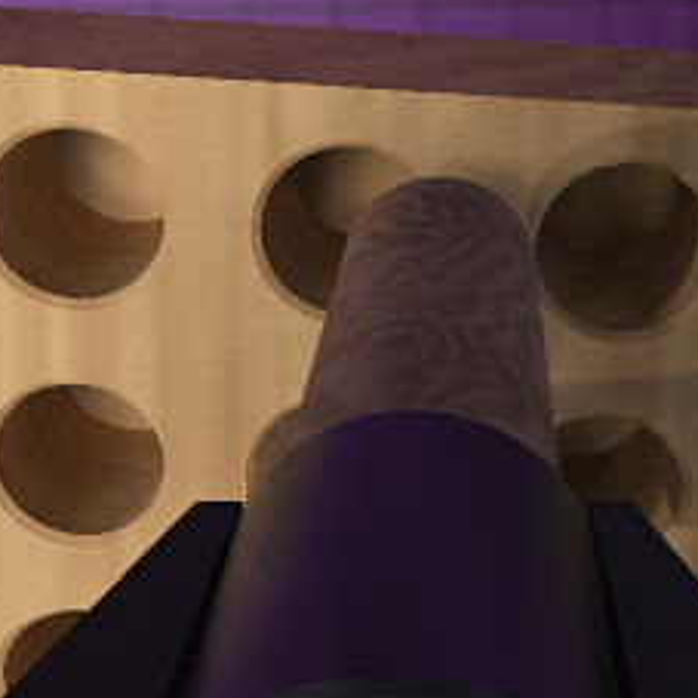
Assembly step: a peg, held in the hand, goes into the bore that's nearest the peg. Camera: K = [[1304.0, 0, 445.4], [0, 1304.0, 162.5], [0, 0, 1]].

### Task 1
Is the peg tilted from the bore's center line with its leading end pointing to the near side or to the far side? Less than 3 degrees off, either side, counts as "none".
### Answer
none
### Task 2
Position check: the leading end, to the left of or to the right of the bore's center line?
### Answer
Right
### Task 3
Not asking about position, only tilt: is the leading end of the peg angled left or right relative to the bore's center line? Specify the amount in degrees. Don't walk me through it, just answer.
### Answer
Right, 1 degree
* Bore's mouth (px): (349, 235)
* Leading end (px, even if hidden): (439, 262)
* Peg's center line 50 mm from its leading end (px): (417, 543)
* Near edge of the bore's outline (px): (360, 149)
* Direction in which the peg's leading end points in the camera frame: [0.02, -0.27, 0.96]
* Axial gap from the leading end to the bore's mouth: 8 mm
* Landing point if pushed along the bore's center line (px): (440, 235)
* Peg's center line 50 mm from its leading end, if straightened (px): (430, 555)
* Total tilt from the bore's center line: 1 degree
